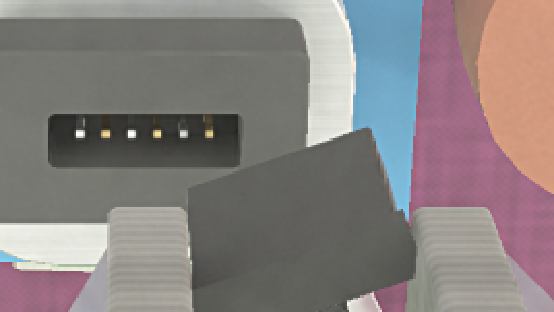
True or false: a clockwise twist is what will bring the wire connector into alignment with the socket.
True

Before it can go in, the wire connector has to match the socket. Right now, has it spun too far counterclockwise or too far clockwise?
counterclockwise

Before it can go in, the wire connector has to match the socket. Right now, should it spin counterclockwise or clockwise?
clockwise

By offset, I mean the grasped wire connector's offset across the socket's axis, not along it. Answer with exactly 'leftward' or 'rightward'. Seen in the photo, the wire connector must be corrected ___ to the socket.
leftward
